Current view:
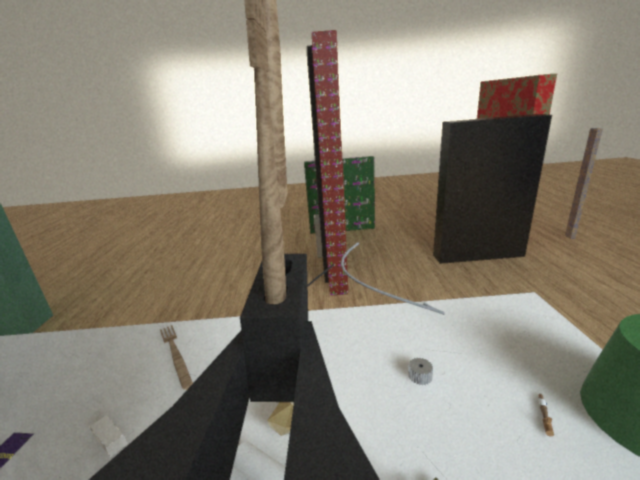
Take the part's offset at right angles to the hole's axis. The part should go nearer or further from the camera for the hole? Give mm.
Nearer, 2.8 mm.
